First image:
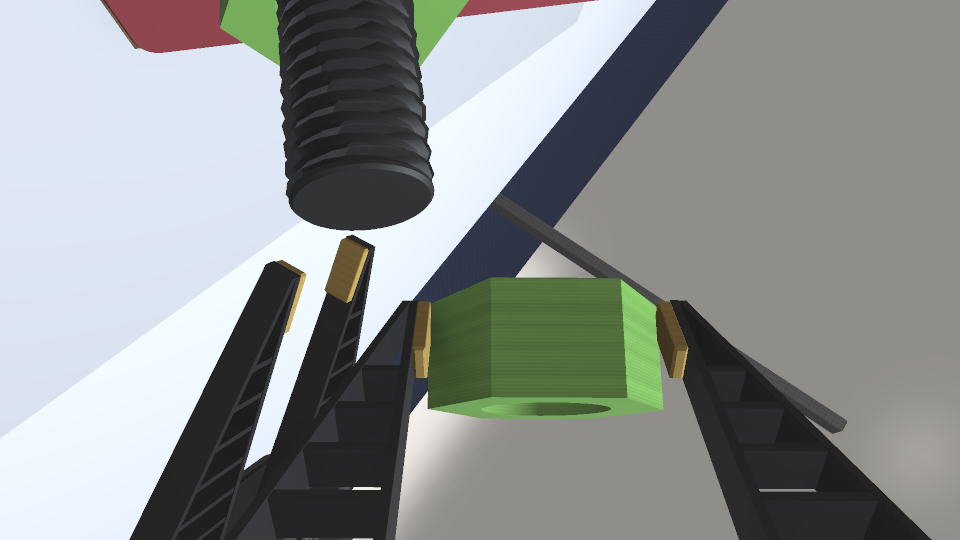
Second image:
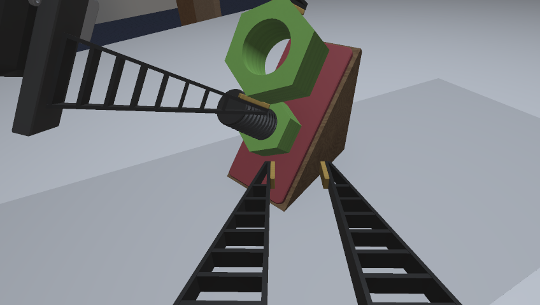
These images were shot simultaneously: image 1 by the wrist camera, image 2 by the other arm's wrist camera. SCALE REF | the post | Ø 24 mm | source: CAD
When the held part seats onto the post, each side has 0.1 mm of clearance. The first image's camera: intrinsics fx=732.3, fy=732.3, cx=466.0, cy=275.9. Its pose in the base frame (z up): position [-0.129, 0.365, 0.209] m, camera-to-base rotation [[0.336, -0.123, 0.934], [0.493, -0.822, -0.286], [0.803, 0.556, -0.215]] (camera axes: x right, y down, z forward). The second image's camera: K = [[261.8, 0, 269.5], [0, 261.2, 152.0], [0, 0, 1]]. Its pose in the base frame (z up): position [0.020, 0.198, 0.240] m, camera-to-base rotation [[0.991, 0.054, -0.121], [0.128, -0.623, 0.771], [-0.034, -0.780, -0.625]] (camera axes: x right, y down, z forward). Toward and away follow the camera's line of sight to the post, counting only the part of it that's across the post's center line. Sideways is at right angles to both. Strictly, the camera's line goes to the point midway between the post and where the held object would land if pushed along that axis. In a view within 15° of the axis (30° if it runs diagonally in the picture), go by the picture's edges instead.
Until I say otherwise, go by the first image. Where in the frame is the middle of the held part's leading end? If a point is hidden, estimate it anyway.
(542, 304)

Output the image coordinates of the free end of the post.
(362, 202)

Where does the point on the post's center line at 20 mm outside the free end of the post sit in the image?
(373, 322)

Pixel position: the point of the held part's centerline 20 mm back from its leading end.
(545, 407)

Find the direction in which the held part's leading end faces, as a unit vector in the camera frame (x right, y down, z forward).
[0.00, -0.96, 0.28]

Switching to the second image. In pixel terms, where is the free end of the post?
(230, 106)

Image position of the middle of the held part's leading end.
(285, 63)

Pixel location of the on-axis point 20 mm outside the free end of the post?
(208, 94)

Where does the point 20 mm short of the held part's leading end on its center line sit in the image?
(265, 47)

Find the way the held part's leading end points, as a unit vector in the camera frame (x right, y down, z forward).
[0.49, 0.04, 0.87]

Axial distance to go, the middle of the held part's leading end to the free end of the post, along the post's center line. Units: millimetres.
11.1 mm

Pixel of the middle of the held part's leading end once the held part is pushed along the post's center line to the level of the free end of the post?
(294, 72)

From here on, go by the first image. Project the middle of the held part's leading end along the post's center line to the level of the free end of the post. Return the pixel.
(533, 251)

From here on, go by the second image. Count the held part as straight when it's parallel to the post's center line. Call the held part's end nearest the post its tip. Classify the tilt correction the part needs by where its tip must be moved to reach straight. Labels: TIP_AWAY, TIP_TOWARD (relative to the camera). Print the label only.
TIP_TOWARD

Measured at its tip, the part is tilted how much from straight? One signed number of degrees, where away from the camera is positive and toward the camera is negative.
+5°

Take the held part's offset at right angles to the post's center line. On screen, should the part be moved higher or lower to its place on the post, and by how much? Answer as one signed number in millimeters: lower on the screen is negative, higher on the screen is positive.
-36.4 mm

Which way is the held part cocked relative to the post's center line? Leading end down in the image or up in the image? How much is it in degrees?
Up, 7°

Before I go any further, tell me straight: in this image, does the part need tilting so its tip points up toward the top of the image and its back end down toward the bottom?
No

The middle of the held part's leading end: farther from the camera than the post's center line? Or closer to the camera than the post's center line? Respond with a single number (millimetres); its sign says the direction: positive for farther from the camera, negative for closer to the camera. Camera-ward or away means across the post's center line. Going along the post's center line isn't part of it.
-23.4

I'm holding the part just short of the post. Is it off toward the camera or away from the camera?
It's off toward the camera.

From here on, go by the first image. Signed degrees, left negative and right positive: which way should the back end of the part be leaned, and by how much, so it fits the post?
+8°

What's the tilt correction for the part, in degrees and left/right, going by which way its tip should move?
8° left
